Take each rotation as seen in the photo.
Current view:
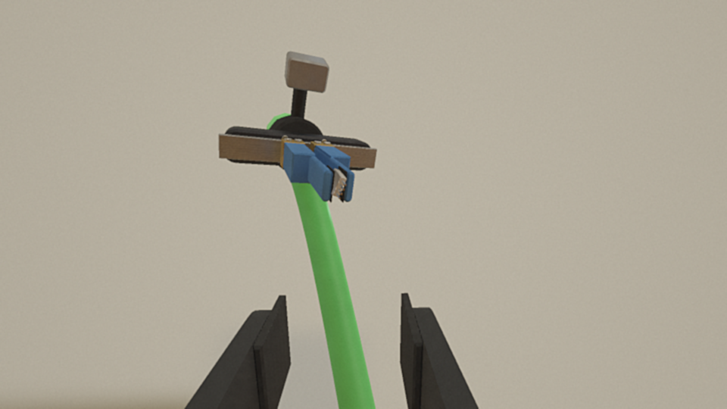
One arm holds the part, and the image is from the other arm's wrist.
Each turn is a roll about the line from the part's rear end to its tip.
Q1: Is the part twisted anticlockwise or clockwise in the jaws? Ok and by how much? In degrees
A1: 16° clockwise
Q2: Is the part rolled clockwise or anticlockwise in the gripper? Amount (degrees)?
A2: 16° clockwise
